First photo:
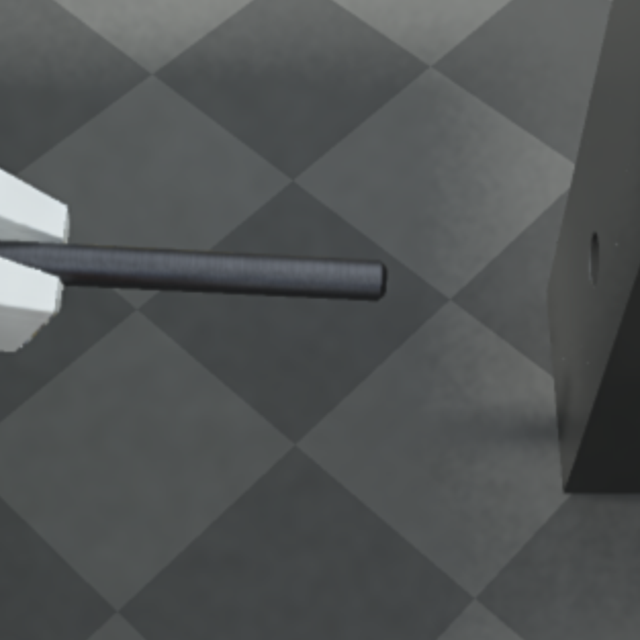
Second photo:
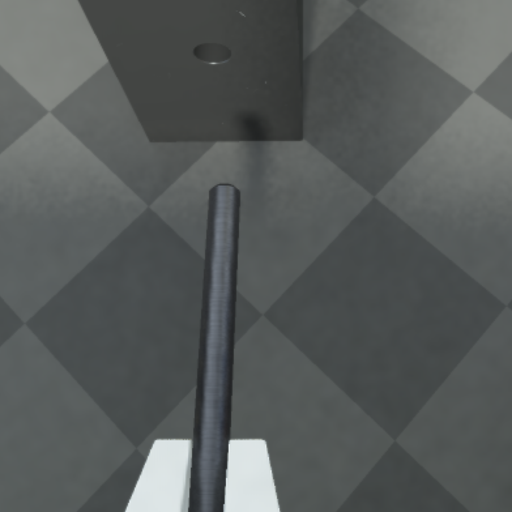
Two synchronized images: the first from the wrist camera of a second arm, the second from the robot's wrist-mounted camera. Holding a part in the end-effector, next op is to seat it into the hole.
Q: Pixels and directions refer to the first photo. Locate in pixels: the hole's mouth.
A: (594, 259)
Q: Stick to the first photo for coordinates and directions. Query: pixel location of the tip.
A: (385, 280)
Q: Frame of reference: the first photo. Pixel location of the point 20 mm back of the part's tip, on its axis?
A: (199, 271)
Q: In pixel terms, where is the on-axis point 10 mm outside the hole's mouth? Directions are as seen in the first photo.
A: (503, 259)
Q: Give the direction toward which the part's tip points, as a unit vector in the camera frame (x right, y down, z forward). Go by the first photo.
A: [0.99, 0.04, 0.09]
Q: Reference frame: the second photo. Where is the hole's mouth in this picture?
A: (212, 53)
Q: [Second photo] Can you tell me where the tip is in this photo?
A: (225, 188)
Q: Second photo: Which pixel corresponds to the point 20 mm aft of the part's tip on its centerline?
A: (217, 323)
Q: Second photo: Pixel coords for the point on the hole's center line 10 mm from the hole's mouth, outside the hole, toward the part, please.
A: (209, 109)
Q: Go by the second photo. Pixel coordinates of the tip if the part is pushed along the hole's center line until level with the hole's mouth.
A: (231, 52)
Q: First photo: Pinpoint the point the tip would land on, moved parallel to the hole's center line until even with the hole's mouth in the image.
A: (596, 281)
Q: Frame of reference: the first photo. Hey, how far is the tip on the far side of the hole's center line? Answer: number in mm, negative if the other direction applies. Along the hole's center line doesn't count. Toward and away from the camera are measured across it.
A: -1.9
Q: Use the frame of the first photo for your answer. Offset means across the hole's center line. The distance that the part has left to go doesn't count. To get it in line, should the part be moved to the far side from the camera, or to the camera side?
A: To the far side from the camera, 1.9 mm.
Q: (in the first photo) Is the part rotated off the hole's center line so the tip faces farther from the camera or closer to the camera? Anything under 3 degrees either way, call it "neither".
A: farther
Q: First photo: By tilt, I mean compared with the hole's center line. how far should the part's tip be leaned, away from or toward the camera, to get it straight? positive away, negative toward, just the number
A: -5°
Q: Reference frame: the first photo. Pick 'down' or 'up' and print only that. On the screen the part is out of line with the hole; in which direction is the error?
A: down
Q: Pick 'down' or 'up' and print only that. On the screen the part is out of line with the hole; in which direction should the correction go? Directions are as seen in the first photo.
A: up
